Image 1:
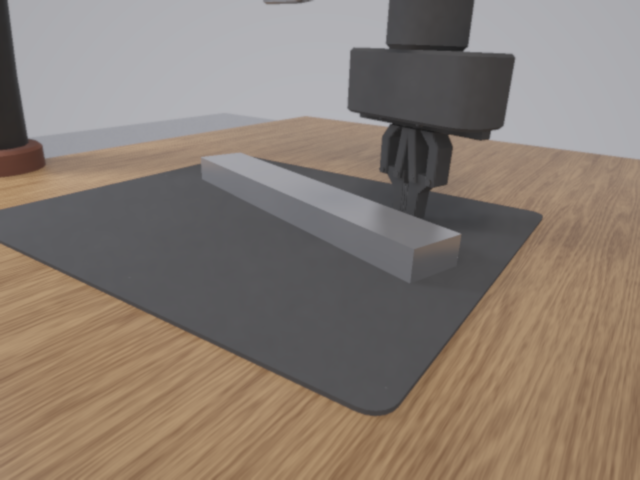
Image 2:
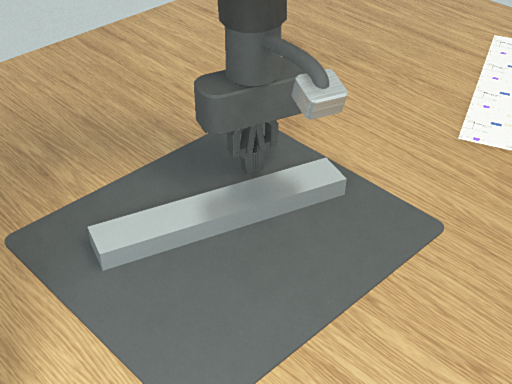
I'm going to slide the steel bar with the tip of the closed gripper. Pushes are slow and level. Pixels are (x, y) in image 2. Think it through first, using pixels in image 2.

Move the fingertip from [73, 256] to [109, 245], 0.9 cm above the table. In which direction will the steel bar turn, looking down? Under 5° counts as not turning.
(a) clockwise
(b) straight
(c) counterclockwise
Center of mass: [223, 209]
The line of the push goes through the center of mass.
That leaves almost no lever to turn it.
Answer: b
